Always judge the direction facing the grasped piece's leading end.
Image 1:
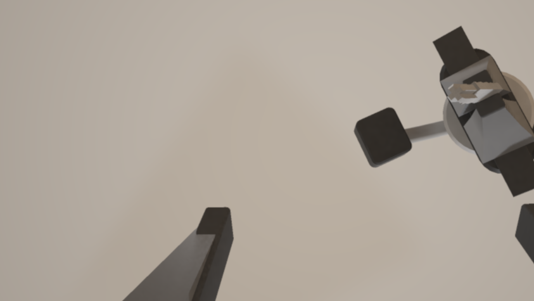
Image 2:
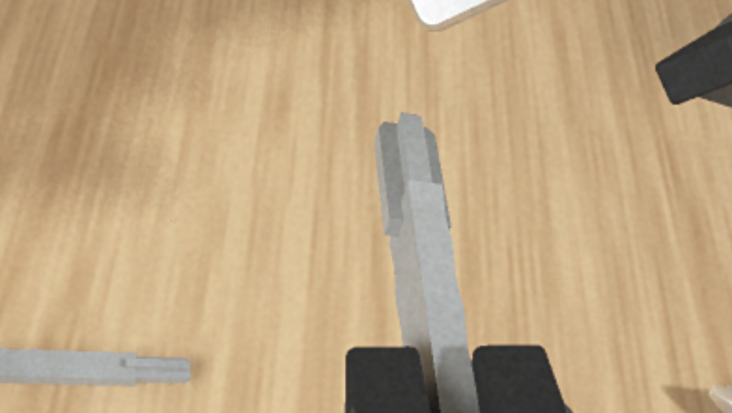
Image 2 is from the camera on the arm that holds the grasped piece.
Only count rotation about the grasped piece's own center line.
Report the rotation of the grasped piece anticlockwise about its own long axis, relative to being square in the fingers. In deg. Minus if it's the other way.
10
